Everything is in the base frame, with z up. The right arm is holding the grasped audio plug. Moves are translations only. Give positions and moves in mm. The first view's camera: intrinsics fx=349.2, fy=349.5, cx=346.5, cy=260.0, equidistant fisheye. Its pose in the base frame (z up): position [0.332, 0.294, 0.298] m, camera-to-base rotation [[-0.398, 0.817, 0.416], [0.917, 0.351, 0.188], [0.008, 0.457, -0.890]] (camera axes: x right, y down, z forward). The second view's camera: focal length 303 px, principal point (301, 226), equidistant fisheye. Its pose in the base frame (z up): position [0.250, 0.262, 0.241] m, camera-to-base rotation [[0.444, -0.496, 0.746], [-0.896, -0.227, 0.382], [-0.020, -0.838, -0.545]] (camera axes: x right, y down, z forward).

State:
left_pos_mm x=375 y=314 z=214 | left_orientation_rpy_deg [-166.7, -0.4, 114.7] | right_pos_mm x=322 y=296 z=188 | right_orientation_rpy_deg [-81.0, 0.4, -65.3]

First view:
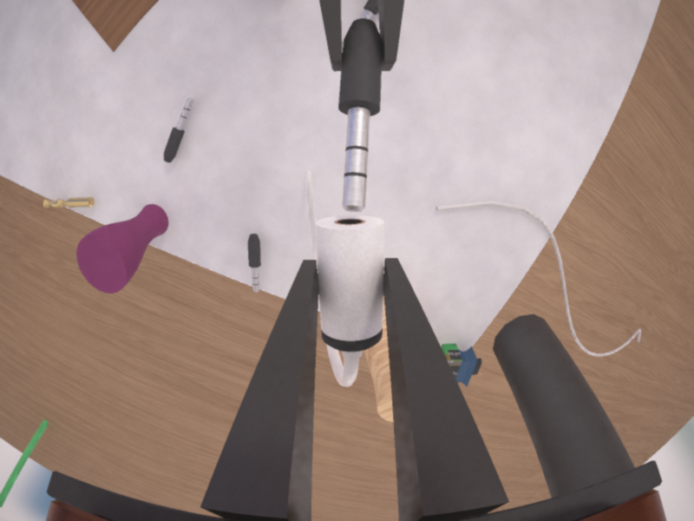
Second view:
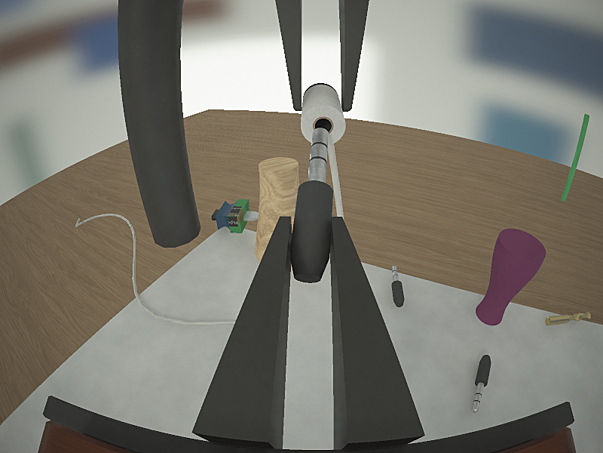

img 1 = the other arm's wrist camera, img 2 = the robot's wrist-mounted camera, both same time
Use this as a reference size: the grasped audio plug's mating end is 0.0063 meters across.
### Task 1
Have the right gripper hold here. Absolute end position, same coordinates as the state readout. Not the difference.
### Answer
x=322 y=296 z=188
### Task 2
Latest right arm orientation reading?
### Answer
[-81.0, 0.4, -65.3]
